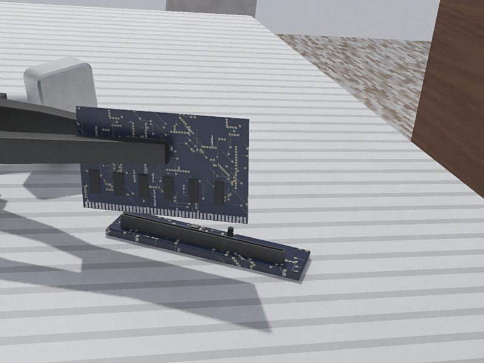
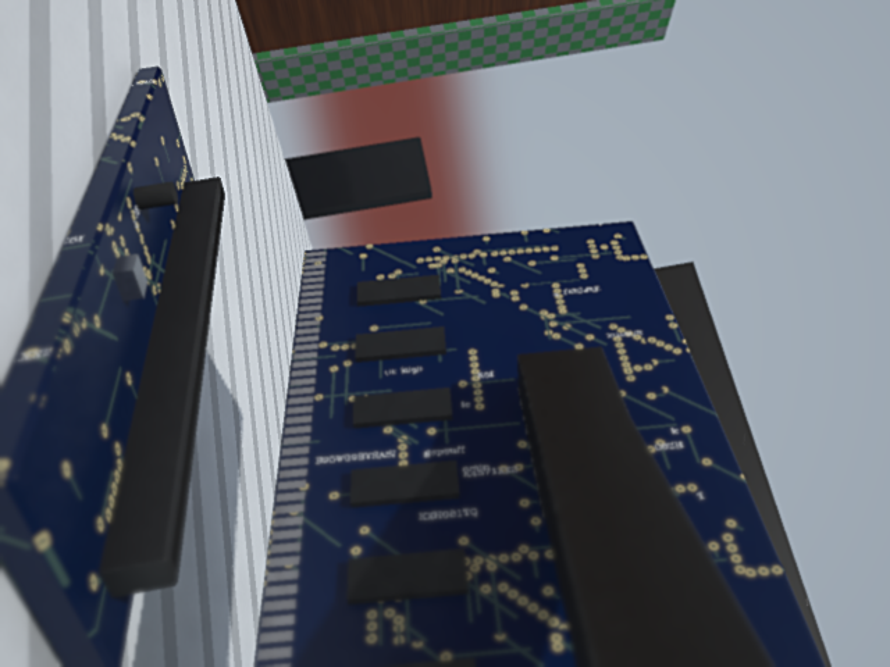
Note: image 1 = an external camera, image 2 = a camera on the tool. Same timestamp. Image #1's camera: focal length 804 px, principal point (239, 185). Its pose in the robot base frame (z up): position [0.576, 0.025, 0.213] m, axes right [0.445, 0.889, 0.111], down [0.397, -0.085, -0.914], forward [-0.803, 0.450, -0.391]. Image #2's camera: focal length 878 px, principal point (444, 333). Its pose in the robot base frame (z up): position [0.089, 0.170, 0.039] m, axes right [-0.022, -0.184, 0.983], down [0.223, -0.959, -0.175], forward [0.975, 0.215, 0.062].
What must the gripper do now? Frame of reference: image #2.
Tilt the gripped circuit board's tail end 5° toward the top of the picture and 3° to the far side, pivoting on its leading end. Roll it 4° clockwise, as seen from its tail end. Move the gripped circuit board 18.9 mm toward the top of the picture and 10.7 mm to the far side. Then push it straight in.

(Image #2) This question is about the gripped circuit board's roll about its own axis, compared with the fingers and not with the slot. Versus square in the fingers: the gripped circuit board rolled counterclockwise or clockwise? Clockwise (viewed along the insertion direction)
counterclockwise
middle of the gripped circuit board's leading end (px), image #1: (164, 215)
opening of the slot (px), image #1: (201, 231)
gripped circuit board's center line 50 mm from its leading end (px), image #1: (161, 129)
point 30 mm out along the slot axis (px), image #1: (207, 182)
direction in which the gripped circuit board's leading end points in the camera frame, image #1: [-0.01, 0.92, 0.40]
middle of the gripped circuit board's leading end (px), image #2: (282, 442)
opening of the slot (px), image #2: (205, 321)
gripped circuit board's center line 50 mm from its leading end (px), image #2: (644, 409)
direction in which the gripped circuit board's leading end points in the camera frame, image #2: [-1.00, 0.09, 0.00]
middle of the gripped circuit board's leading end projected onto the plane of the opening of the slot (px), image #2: (212, 454)
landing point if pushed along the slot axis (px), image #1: (162, 230)
